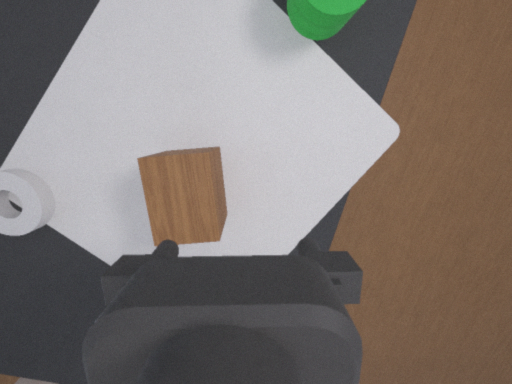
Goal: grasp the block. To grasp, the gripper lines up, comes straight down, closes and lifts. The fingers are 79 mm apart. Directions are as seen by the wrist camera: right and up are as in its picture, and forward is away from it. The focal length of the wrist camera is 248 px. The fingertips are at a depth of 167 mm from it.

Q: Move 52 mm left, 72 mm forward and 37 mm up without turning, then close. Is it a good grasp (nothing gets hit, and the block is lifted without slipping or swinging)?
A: Yes.
